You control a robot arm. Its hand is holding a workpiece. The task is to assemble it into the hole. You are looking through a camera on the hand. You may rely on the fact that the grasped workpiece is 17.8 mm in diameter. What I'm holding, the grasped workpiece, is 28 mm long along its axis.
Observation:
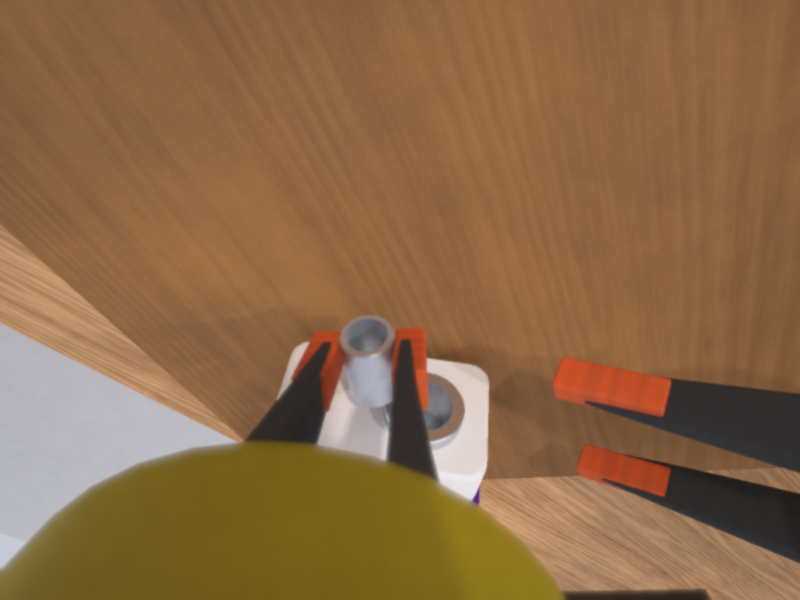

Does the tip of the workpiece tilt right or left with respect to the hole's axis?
right
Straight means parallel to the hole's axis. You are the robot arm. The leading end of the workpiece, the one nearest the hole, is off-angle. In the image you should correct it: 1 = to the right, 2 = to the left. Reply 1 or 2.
2
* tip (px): [375, 385]
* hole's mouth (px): [424, 405]
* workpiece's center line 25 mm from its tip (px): [367, 340]
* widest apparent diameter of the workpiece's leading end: 50 px
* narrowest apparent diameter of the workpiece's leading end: 41 px
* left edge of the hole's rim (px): [397, 401]
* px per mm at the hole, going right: 2.7
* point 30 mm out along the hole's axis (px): [434, 357]
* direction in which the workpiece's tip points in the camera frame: [0.06, 0.70, 0.71]
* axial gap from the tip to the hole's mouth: 8 mm
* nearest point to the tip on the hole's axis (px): [427, 393]
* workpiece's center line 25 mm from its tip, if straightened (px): [377, 343]
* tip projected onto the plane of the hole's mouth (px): [374, 398]
